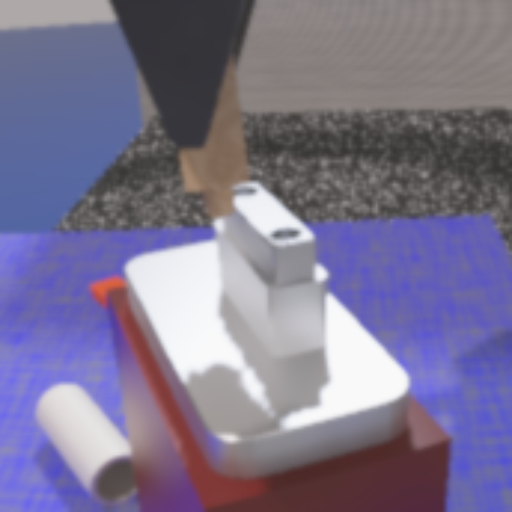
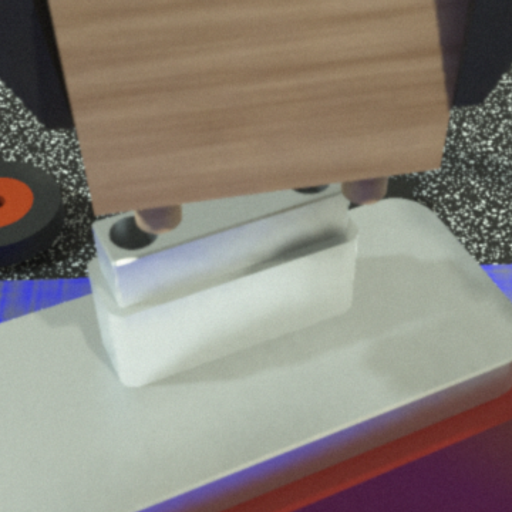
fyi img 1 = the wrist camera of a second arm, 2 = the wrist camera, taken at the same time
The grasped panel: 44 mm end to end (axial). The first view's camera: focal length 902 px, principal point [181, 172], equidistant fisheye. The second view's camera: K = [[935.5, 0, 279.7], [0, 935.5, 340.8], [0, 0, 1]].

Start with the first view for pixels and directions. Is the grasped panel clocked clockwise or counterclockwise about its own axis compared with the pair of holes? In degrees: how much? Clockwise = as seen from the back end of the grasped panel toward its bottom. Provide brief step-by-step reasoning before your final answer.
Across its bottom, its midline runs from [204, 191] to [232, 188]
Matched to the pair of holes, that would run from [205, 193] to [231, 187]
So it's rolled about 14° clockwise
Final answer: clockwise, 14 degrees
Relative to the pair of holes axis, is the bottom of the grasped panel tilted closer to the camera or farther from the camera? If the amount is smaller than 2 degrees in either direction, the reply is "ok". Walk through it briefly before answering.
If it were straight, the grasped panel would be seen about 69° from end-on
It's seen about 70° from end-on
Its back end leans 70 - 69 = 1° farther from the camera, so its bottom points closer to the camera
Final answer: ok
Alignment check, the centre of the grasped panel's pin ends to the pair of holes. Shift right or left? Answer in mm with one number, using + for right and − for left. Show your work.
Bottom at [218, 190], pair of holes at [263, 211]
Gap along the axis ≈ 8.2 mm
Pushed straight in, it lands at [221, 222]
Its miss has a component of 43.3 px left
Scale that way ≈ 4.22 px/mm
Offset = 43.3 / 4.22 = 10.3 mm
Final answer: 10.3
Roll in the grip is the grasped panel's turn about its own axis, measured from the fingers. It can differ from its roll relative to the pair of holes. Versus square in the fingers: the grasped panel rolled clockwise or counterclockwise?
counterclockwise
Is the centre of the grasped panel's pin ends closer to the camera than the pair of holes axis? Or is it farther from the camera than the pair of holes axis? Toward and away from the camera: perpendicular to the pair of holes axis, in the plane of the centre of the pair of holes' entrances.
closer
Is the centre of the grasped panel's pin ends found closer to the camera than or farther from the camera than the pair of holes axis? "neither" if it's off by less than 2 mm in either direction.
closer
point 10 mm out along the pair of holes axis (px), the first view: [261, 172]
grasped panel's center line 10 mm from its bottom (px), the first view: [212, 149]
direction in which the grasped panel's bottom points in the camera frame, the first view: [0.14, 0.94, 0.32]
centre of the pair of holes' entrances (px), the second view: [223, 204]
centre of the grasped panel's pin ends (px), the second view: [262, 205]
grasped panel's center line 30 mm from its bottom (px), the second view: [259, 22]
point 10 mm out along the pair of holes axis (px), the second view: [221, 153]
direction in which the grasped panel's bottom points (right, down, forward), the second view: [0.00, 0.61, 0.80]
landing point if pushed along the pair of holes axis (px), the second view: [262, 247]
